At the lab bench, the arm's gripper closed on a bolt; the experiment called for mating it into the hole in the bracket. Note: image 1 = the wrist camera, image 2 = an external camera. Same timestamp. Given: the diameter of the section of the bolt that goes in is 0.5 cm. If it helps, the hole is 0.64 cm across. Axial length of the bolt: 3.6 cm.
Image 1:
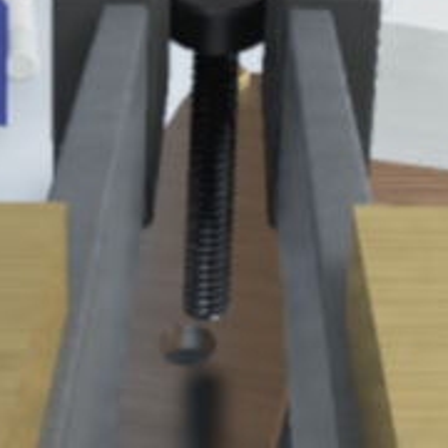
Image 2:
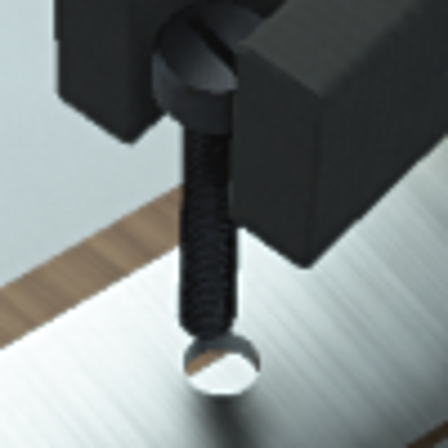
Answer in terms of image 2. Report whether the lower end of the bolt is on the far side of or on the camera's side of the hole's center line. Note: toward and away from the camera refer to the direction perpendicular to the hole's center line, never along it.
far side
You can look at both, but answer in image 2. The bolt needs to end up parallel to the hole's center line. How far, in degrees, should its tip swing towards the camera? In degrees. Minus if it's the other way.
0
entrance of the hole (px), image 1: (186, 344)
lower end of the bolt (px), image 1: (206, 307)
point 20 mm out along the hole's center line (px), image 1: (191, 176)
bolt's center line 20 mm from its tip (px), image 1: (212, 136)
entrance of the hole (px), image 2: (221, 362)
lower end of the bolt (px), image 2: (206, 317)
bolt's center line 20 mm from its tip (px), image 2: (212, 172)
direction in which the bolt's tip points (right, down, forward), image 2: [-0.06, 0.57, 0.82]
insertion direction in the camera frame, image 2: [-0.06, 0.57, 0.82]
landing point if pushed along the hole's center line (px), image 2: (205, 348)
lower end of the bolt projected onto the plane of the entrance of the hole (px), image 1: (204, 345)
